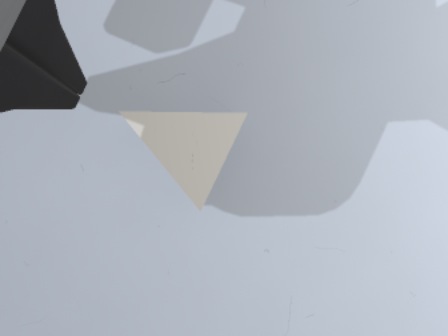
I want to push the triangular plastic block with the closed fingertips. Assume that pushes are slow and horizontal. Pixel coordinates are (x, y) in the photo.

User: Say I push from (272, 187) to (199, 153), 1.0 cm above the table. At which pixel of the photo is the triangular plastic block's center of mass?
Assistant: (188, 146)

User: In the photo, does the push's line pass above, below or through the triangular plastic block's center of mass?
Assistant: Through it

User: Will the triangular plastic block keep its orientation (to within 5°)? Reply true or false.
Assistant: true
